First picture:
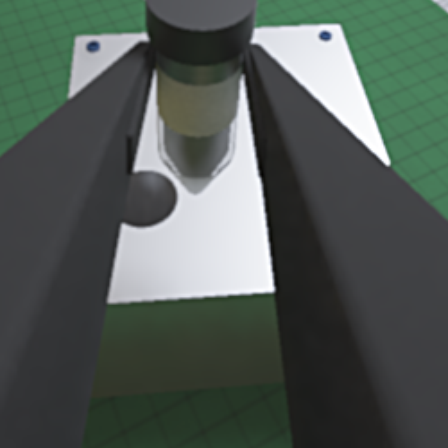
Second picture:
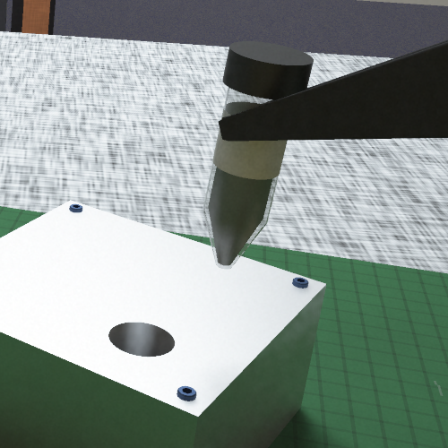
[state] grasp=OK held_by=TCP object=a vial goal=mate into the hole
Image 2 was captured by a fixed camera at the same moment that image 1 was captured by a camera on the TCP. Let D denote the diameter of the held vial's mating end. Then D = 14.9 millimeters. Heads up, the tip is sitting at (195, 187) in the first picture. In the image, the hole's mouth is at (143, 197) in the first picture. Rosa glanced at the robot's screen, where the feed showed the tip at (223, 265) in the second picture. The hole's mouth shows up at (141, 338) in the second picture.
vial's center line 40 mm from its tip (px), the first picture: (199, 46)
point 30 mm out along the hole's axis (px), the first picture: (137, 108)
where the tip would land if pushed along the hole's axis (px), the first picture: (195, 245)
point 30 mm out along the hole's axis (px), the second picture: (156, 227)
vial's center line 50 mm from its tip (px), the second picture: (269, 62)
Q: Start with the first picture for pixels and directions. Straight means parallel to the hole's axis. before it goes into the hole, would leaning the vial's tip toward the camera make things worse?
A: no
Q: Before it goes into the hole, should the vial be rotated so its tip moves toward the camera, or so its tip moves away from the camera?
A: It should be rotated so its tip moves toward the camera.
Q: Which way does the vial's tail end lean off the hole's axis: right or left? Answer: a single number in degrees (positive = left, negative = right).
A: -1
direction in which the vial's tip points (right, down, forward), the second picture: [-0.10, 0.91, 0.40]
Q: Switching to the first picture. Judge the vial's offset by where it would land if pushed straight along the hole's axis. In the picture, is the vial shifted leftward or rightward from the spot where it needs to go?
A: It's shifted rightward.
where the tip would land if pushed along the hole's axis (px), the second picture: (211, 339)
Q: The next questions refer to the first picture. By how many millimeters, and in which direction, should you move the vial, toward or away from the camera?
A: 13.3 mm away from the camera
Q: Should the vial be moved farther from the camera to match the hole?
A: Yes
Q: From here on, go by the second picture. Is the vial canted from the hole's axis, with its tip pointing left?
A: yes
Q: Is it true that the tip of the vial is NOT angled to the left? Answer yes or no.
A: no
